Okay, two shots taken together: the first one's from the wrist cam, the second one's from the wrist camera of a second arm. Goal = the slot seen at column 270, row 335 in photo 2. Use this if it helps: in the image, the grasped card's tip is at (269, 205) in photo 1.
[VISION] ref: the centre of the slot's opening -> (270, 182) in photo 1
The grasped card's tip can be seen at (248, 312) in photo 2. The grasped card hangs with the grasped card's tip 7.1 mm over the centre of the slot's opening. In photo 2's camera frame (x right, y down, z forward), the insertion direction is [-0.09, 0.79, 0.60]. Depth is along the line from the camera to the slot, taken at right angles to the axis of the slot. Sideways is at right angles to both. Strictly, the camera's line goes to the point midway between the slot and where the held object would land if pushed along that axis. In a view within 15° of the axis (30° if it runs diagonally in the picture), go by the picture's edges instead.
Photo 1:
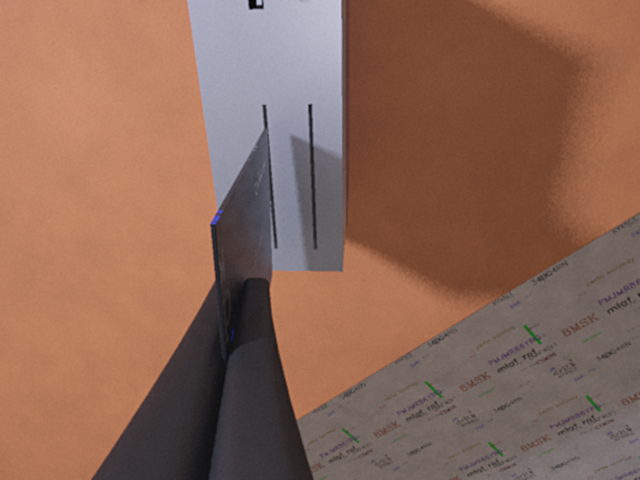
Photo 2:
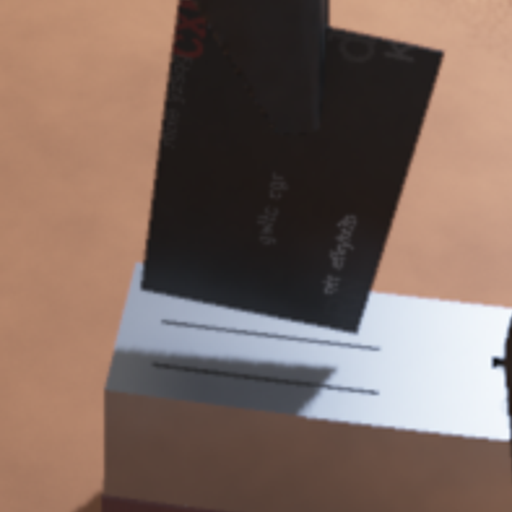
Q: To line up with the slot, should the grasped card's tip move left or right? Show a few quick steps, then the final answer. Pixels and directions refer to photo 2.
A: Tip at (248, 312), slot at (270, 335)
Gap along the axis ≈ 7.1 mm
Pushed straight in, it lands at (246, 333)
Its miss has a component of 24.5 px left
Scale that way ≈ 4.06 px/mm
Offset = 24.5 / 4.06 = 6.0 mm
Answer: right
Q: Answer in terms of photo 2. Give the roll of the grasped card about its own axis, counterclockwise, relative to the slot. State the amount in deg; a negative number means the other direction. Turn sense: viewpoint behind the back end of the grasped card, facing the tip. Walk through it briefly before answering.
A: Across its tip, its midline runs from (145, 290) to (351, 333)
Matched to the slot, that would run from (144, 293) to (352, 330)
So it's rolled about 2° clockwise
Answer: -2
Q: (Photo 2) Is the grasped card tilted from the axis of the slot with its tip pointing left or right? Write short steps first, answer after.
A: Tip at (248, 312)
50 mm back along its center line: (282, 158)
If it were straight, that would be at (268, 143)
The difference has a component of 15.9 px right
At about 4.61 px/mm, that's 15.9 / 4.61 = 3.4 mm
Its back end leans asin(3.4 / 50) = 4° that way, so its tip points left
Answer: left
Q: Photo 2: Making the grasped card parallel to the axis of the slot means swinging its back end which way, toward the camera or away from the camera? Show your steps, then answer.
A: Tip at (248, 312)
50 mm back along its center line: (282, 158)
If it were straight, that would be at (268, 143)
The difference has a component of 12.0 px toward the camera
At about 2.64 px/mm, that's 12.0 / 2.64 = 4.5 mm
Its back end leans asin(4.5 / 50) = 5° that way, so its tip points away from the camera
Answer: away
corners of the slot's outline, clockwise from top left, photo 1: (262, 107), (266, 107), (277, 247), (274, 247)
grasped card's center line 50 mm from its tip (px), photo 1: (250, 271)
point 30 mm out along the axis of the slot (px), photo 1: (253, 217)
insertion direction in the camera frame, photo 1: [0.08, -0.46, 0.88]
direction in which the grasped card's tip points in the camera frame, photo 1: [-0.01, -0.40, 0.92]
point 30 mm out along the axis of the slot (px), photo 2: (283, 242)
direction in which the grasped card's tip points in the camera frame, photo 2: [-0.15, 0.72, 0.67]
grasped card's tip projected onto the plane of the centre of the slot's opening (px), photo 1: (272, 197)
